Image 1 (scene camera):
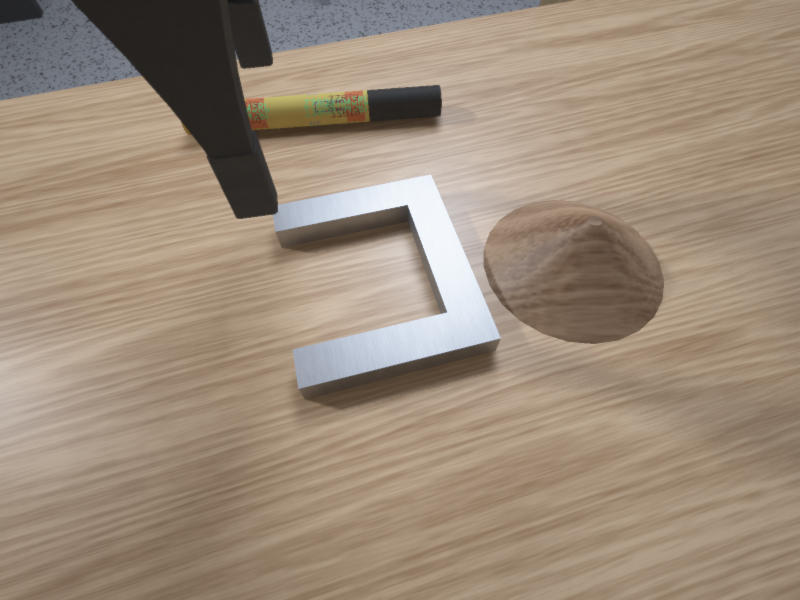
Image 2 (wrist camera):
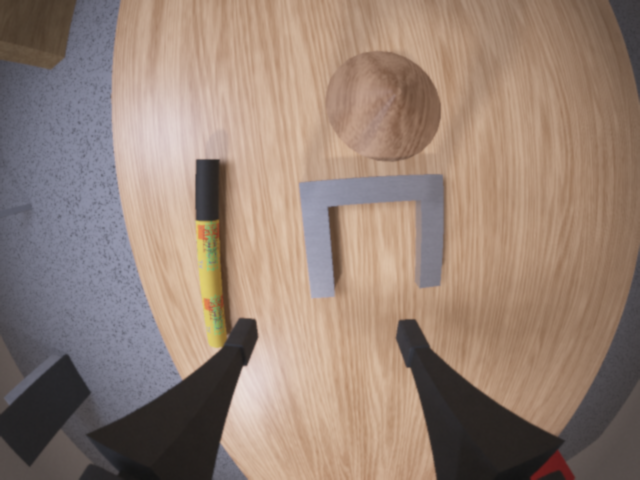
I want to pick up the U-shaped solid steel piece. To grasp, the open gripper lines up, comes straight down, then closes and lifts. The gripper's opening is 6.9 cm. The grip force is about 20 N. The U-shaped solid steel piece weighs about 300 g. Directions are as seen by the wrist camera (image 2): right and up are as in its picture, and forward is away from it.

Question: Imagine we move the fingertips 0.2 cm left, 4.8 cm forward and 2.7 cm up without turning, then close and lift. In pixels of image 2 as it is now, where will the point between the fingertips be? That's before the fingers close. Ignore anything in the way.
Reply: (322, 265)

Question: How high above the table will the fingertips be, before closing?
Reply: 0.8 cm

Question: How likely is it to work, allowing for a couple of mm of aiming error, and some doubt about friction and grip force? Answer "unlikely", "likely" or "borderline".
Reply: borderline

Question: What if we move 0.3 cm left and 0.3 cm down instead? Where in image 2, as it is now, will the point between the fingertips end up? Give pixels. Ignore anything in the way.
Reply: (321, 335)

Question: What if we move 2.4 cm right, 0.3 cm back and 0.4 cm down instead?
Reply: (376, 340)

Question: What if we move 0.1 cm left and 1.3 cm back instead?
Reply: (326, 340)

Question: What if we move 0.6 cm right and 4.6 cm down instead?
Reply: (336, 406)

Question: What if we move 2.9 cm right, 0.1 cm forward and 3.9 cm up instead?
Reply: (387, 250)

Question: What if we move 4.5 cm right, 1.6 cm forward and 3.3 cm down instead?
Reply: (401, 370)

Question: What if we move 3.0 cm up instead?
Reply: (327, 270)
